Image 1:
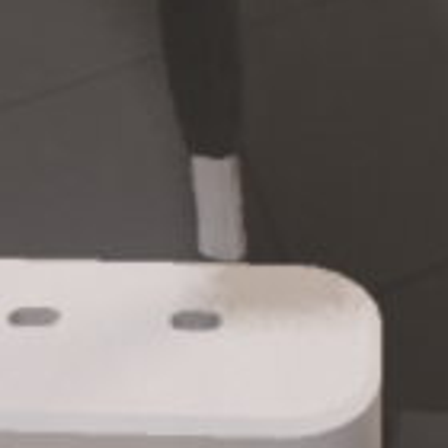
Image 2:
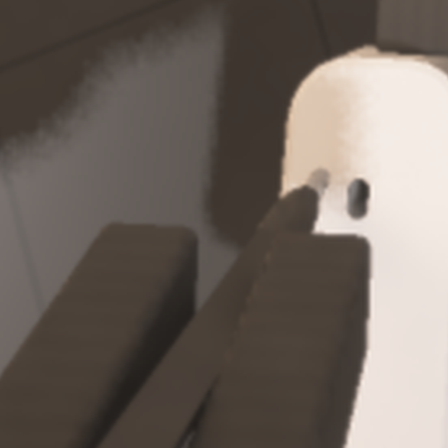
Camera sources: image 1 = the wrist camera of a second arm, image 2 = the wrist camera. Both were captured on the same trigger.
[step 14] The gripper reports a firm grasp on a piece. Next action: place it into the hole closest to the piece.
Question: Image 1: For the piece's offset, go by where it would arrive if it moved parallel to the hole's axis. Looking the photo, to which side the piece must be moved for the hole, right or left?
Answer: Left
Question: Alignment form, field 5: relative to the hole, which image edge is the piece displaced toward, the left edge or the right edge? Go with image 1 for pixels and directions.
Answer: Right edge
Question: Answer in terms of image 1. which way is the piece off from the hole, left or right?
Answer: right
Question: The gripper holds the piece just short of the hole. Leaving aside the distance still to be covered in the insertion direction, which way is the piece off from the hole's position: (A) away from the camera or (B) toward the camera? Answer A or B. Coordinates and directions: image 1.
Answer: A
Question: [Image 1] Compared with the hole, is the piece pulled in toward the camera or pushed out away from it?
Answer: Pushed out
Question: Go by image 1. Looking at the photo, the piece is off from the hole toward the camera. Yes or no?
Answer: No
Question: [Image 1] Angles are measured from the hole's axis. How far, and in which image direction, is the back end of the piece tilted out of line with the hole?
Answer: 5° to the left
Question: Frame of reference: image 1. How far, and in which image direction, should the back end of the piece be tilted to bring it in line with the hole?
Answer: 5° to the right
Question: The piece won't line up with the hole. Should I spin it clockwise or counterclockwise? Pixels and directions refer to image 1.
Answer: Spin it 25° counterclockwise.
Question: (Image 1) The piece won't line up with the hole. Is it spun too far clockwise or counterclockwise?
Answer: It's spun 25° too far clockwise.
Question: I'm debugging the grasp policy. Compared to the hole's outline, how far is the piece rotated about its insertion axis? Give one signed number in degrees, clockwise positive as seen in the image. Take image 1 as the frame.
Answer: 25°
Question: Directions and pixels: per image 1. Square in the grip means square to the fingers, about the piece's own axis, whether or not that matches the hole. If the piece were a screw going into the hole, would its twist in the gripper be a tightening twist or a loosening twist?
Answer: It would be a tightening twist of 25 degrees.
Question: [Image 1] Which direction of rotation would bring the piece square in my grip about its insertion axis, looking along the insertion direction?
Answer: Counterclockwise
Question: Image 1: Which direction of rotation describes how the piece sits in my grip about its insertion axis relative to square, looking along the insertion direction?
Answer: Clockwise
